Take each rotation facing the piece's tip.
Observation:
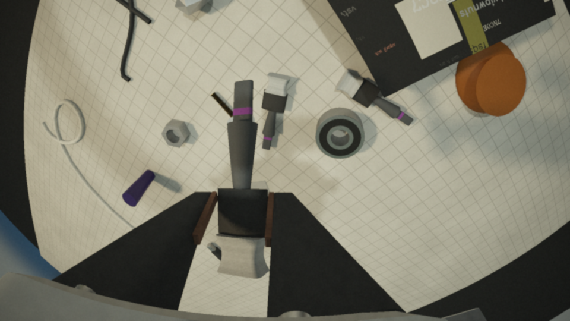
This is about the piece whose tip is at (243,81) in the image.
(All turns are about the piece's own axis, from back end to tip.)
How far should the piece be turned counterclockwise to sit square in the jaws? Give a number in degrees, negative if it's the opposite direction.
18
